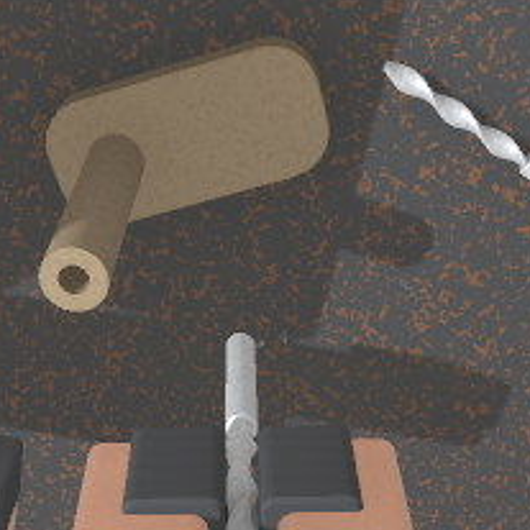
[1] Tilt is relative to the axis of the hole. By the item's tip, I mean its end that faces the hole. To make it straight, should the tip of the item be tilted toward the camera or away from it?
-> The tip should be tilted 4.4° toward the camera.
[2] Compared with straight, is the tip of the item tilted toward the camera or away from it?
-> The tip is tilted 4.4° away from the camera.
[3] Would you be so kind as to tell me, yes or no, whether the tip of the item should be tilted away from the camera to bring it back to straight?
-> No
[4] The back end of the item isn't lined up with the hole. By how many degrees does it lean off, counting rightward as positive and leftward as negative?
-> +1.9°
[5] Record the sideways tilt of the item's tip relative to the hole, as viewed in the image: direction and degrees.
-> Left, 1.9°
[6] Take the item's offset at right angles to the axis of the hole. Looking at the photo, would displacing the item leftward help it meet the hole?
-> Yes
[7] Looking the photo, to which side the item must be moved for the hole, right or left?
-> Left
